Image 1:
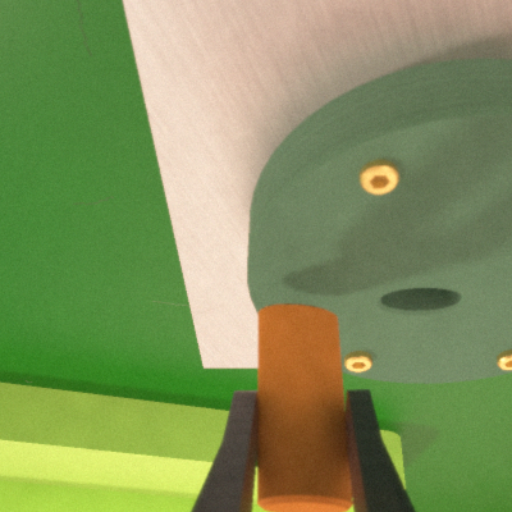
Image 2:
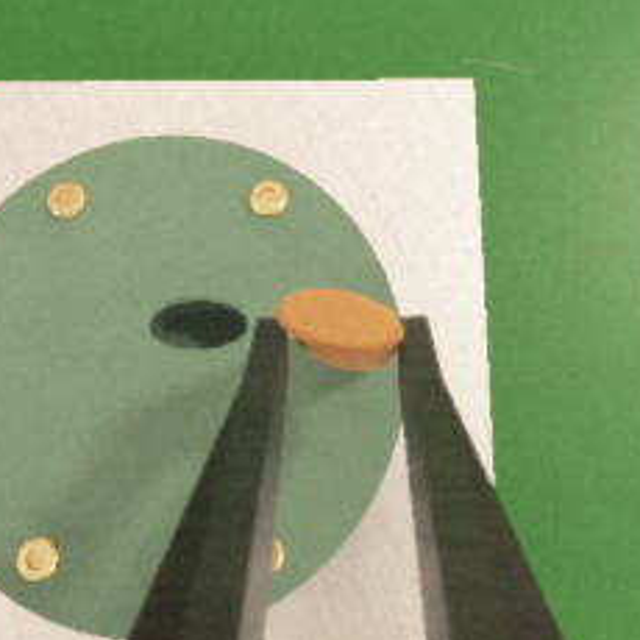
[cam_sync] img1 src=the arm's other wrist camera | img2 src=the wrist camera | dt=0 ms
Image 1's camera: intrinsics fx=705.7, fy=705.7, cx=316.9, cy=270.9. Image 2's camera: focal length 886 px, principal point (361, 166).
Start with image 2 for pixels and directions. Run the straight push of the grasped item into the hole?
No. Roll the grasped item 13° anticlockwise, as seen from its back end. Shift the grasped item 26 mm to the left and 4 mm toward the top of the picture. Then push it straight in.

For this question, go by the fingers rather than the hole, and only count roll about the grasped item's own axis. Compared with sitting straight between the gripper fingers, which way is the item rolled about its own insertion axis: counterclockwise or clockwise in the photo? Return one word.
clockwise
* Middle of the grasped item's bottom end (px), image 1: (298, 312)
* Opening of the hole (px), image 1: (421, 302)
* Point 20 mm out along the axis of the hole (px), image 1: (432, 384)
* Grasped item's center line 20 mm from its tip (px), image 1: (301, 400)
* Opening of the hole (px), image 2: (197, 324)
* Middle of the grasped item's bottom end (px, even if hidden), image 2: (346, 346)
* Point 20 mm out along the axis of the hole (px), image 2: (177, 311)
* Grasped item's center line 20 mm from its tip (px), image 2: (343, 335)
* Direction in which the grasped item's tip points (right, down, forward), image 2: [0.01, 0.27, 0.96]
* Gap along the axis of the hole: 6 mm
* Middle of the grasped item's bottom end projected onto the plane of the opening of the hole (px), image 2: (346, 348)
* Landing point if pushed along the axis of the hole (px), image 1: (298, 290)

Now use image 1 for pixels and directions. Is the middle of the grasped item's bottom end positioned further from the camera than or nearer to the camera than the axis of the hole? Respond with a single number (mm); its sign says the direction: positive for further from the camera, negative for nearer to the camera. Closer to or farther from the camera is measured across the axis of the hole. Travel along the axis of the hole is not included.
-7

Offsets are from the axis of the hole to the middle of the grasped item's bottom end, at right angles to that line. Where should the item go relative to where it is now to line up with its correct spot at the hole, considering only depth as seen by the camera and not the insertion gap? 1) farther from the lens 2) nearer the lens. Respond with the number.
1
